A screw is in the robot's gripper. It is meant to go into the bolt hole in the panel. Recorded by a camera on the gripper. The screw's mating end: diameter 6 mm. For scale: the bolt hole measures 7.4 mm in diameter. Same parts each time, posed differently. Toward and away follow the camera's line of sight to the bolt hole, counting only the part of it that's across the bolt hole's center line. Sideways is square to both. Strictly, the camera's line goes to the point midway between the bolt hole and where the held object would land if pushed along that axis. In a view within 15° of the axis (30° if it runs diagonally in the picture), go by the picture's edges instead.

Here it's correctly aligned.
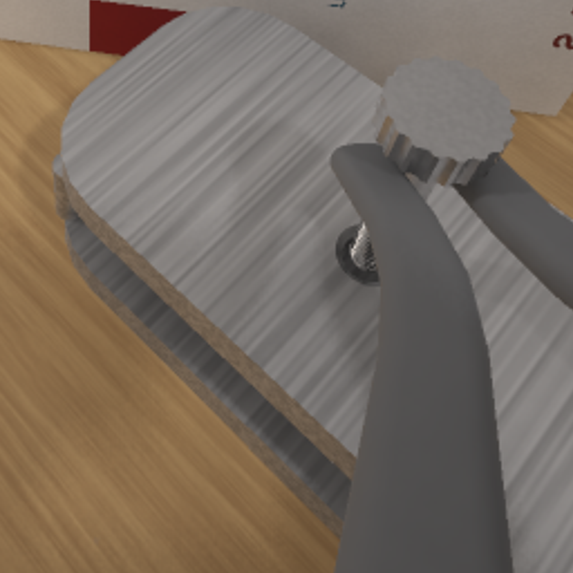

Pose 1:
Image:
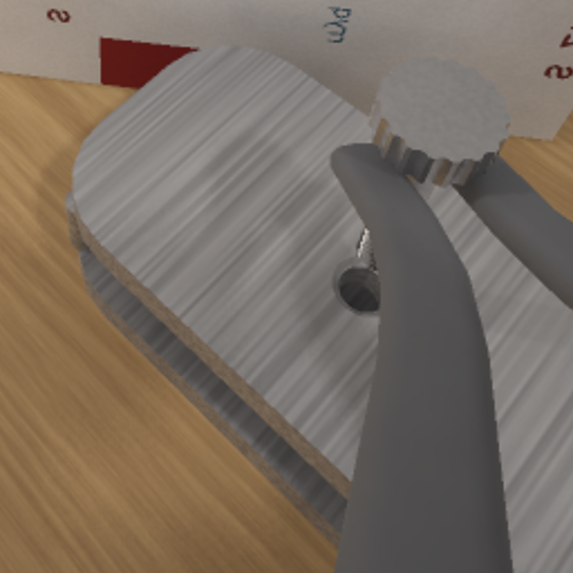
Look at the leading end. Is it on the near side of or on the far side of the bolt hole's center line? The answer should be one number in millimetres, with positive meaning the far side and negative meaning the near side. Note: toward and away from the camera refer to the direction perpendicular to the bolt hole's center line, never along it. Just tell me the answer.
0.1

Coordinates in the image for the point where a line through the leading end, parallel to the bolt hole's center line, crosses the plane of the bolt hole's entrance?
(362, 284)

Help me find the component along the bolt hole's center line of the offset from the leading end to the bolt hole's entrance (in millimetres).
10.7

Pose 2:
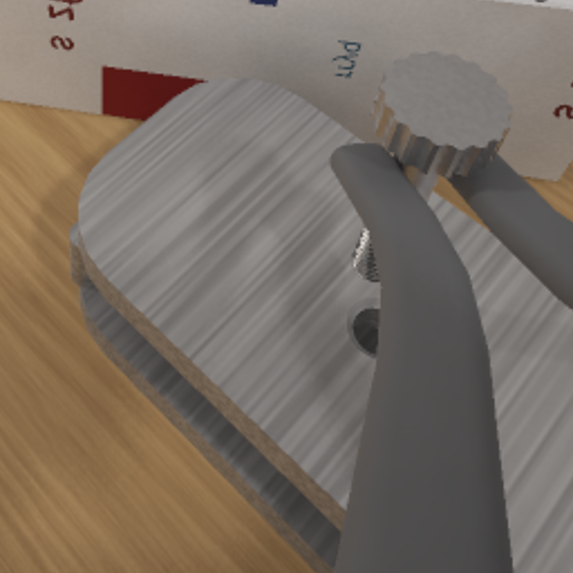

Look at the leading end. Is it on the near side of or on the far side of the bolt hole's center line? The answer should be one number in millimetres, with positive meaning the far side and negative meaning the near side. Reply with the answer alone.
2.0

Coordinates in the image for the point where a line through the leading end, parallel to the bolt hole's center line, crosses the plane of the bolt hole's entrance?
(355, 299)

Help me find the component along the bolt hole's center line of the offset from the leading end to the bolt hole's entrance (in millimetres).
11.5

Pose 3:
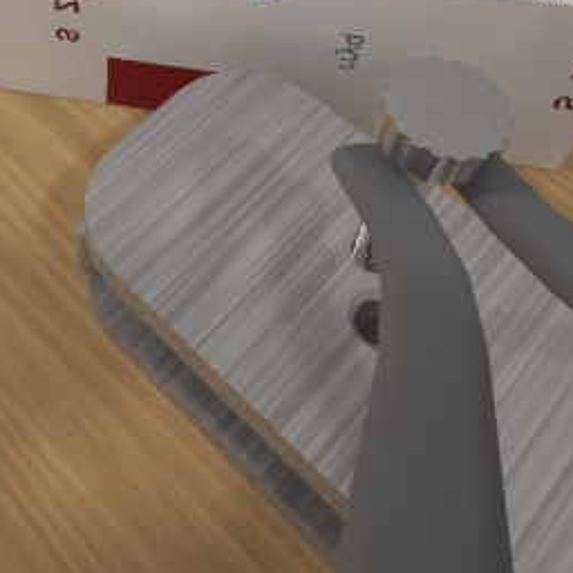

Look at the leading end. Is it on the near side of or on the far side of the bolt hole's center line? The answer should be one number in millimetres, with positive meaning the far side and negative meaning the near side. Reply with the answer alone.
1.1

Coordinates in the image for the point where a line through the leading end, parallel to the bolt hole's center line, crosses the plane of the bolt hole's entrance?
(350, 293)

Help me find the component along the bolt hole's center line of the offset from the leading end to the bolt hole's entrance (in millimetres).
13.4

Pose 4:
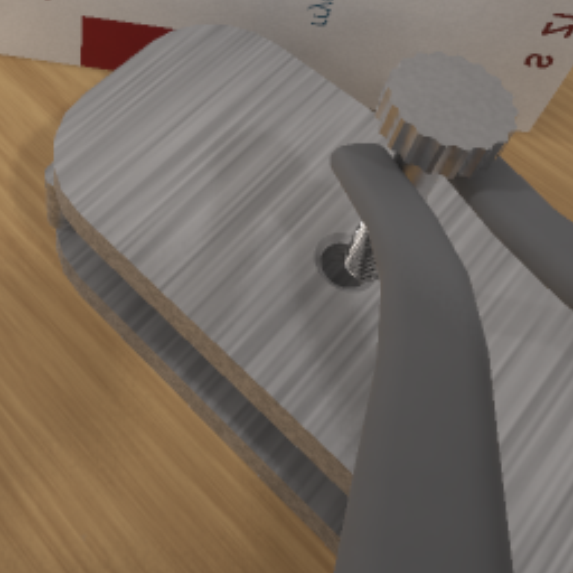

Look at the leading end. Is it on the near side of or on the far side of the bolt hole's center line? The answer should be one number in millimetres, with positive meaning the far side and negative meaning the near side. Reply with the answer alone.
-3.0

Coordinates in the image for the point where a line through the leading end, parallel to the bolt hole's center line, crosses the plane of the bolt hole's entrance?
(352, 285)

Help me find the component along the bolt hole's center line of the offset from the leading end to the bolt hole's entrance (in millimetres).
7.0
